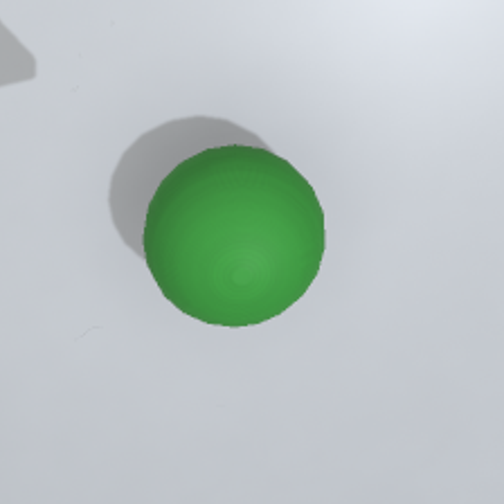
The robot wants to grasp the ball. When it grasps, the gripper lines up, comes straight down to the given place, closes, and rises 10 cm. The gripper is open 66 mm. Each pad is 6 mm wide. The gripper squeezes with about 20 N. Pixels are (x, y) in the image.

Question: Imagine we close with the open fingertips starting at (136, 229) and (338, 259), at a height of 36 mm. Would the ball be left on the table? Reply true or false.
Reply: false
